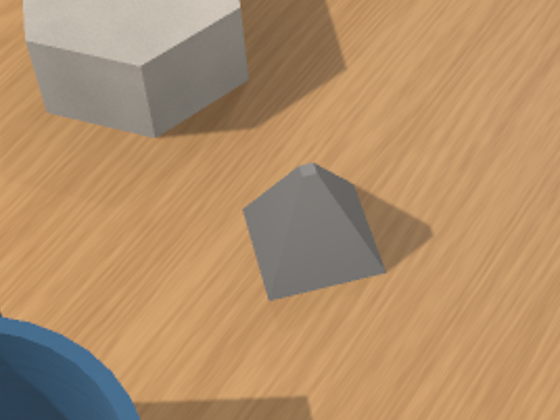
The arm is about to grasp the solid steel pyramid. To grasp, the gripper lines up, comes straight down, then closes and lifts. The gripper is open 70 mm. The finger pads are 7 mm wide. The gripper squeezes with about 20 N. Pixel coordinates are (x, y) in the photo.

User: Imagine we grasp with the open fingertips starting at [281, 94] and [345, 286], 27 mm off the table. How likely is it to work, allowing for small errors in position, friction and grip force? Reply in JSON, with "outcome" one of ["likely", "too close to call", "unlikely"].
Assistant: {"outcome": "too close to call"}
